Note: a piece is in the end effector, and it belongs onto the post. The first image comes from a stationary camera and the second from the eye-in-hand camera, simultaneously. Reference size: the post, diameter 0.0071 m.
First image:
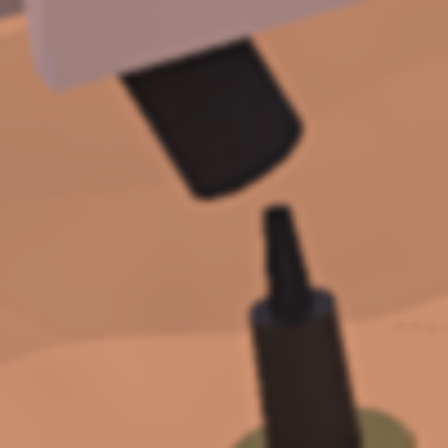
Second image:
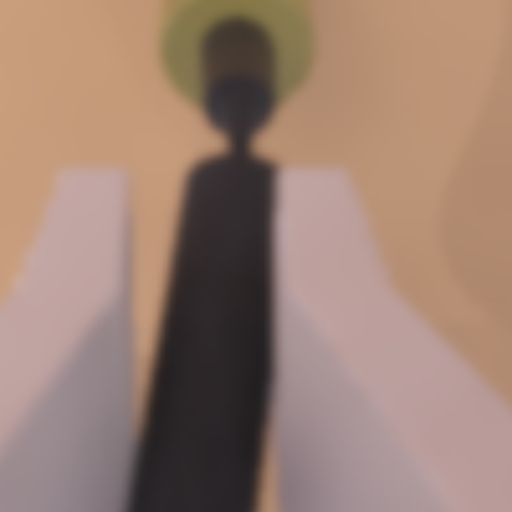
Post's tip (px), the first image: (276, 209)
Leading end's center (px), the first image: (249, 162)
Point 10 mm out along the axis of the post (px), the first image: (255, 78)
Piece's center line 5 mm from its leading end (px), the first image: (214, 104)
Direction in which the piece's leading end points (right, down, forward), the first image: [0.48, 0.85, 0.20]
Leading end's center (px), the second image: (240, 187)
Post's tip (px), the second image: (240, 148)
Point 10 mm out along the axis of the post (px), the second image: (242, 209)
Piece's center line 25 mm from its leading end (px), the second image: (201, 450)
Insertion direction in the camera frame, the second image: [0.00, -0.48, 0.88]
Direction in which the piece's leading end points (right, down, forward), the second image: [0.13, -0.74, 0.66]
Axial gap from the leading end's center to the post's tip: 4.1 mm
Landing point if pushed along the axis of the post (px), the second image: (239, 162)
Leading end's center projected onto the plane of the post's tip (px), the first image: (258, 215)
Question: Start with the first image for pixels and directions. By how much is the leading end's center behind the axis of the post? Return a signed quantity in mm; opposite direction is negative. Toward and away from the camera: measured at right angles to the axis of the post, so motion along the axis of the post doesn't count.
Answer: -0.3
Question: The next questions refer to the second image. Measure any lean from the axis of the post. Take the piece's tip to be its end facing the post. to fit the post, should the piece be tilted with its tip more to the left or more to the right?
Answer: left
